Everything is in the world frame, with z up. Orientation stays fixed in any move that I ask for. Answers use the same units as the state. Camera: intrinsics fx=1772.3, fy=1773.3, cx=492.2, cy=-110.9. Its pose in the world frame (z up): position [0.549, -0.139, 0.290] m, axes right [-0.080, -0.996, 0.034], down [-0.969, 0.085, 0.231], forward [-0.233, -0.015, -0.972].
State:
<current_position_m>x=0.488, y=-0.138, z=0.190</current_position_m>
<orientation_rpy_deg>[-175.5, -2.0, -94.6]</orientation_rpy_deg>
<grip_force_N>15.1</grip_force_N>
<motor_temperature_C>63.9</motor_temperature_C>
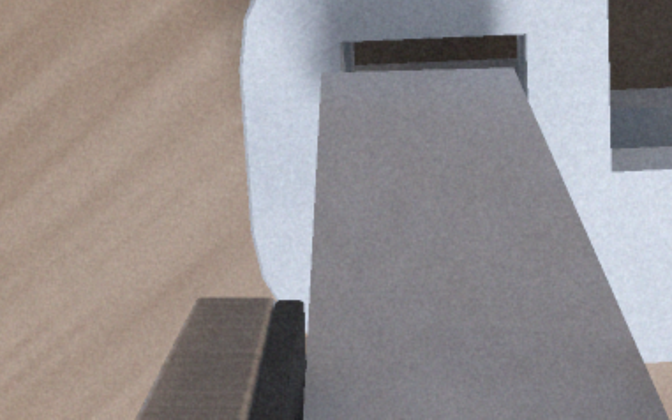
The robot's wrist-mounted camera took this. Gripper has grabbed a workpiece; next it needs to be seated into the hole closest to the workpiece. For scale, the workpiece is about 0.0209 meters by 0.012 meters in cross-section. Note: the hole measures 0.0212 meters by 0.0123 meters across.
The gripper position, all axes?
x=0.488, y=-0.138, z=0.190
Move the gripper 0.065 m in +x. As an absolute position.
x=0.553, y=-0.138, z=0.190
